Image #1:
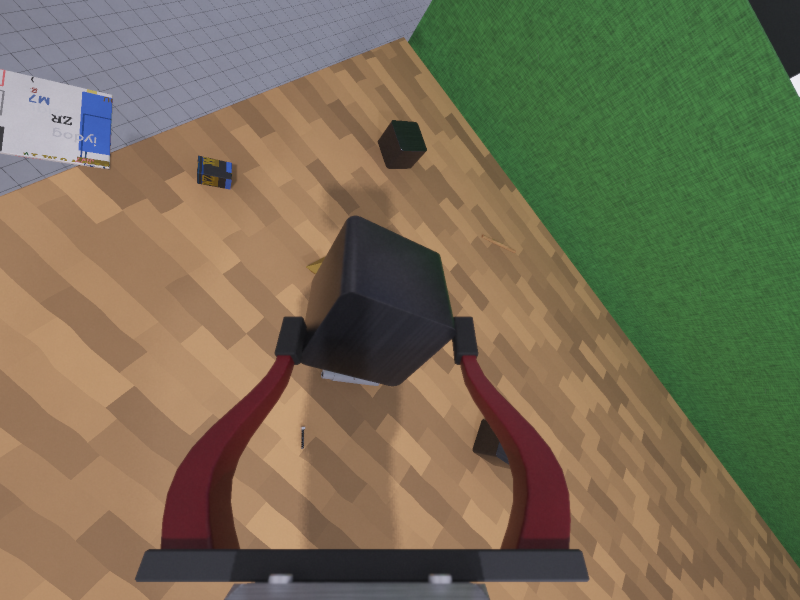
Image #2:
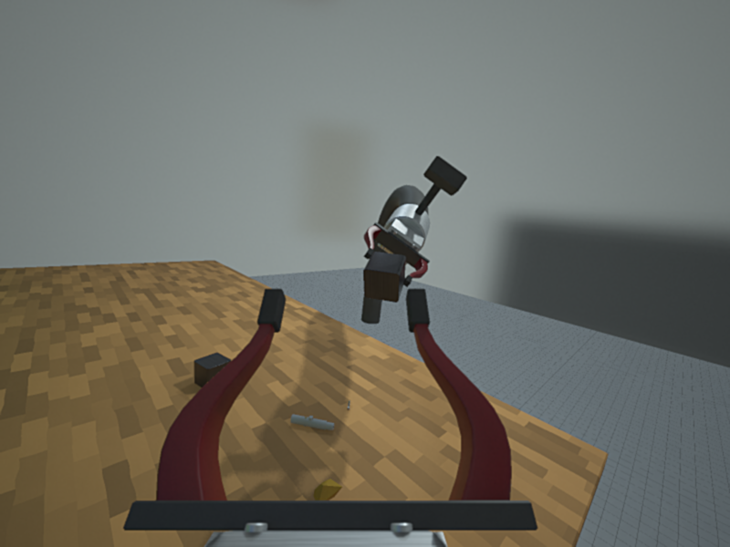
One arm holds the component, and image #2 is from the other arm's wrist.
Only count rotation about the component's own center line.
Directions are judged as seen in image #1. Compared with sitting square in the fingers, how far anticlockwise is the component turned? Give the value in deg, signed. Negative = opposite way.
-31
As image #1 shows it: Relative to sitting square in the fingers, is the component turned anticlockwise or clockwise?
Clockwise
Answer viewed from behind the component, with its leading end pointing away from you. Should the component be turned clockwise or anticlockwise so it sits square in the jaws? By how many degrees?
Anticlockwise, 31°
